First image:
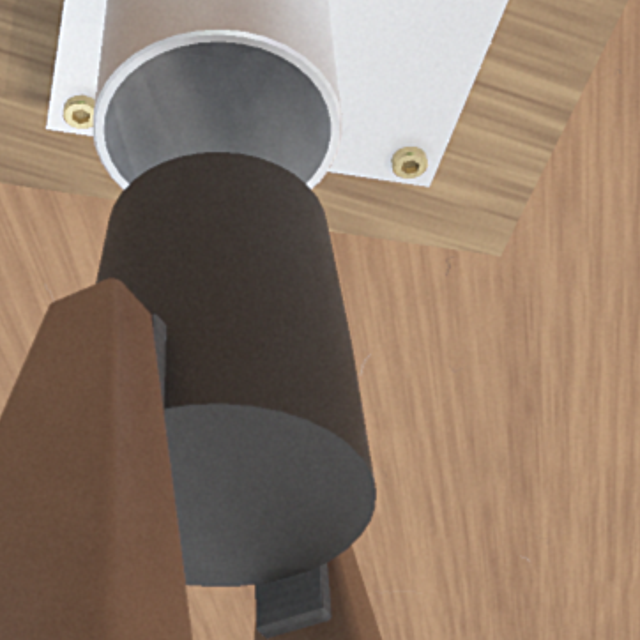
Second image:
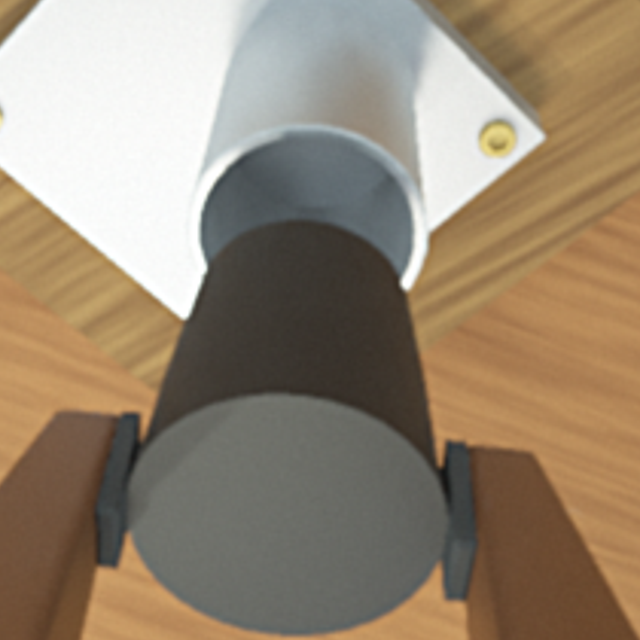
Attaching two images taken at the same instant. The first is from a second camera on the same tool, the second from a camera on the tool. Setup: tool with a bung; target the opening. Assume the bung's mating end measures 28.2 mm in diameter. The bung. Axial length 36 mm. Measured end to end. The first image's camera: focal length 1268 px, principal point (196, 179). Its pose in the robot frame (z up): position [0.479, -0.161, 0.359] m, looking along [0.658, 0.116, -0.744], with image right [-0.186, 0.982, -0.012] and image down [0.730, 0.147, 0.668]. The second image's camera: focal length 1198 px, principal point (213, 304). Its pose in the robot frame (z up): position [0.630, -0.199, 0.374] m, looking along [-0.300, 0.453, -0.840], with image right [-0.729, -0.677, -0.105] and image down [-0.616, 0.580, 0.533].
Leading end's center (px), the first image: (217, 235)
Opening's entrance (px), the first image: (217, 134)
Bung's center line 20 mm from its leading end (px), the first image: (217, 370)
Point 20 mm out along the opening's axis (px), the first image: (217, 246)
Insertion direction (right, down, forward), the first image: [0.01, -0.67, 0.74]
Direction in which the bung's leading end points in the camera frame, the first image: [0.01, -0.67, 0.75]
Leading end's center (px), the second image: (300, 314)
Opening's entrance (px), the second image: (305, 237)
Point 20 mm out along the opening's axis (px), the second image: (298, 320)
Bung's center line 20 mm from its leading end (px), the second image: (292, 418)
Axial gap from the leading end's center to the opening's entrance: 18.5 mm
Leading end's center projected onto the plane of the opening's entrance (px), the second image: (306, 238)
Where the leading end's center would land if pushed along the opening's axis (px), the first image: (217, 132)
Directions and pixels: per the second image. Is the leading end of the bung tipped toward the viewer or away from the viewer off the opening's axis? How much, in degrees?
0.0 deg
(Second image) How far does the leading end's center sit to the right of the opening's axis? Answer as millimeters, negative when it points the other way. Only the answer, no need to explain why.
0.2
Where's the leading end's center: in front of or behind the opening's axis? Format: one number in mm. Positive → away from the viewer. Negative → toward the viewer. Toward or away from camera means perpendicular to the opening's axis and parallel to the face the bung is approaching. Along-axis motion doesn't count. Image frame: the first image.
-0.3
